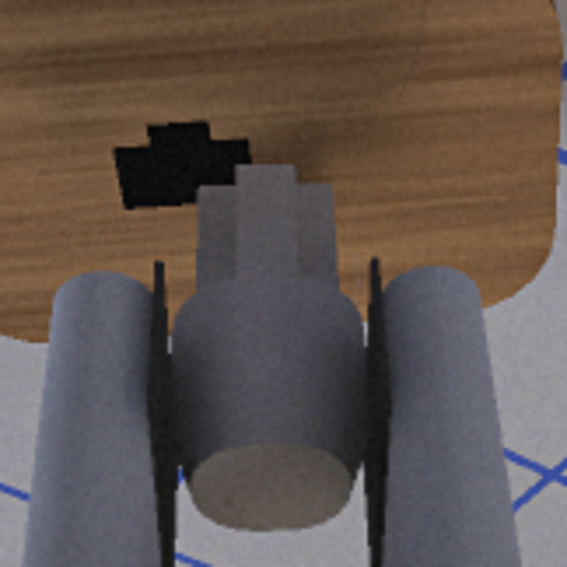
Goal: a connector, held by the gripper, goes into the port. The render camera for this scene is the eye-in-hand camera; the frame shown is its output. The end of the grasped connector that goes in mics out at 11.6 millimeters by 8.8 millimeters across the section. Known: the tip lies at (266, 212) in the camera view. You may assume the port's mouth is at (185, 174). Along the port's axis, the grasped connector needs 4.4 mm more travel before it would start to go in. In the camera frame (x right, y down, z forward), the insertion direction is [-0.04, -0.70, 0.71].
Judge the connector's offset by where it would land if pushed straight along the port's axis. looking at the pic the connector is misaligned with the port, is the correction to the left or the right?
to the left
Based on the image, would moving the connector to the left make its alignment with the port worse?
No
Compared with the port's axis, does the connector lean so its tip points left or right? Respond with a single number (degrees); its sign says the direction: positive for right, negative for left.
0
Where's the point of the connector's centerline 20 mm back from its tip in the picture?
(269, 373)
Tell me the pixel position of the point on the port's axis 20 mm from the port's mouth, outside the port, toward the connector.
(179, 329)
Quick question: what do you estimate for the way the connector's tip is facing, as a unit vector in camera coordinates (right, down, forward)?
[-0.04, -0.70, 0.71]
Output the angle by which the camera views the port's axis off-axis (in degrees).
39
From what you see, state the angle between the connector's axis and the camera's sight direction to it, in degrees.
40
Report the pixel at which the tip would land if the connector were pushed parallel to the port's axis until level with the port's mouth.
(265, 180)
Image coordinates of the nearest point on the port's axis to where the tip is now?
(184, 205)
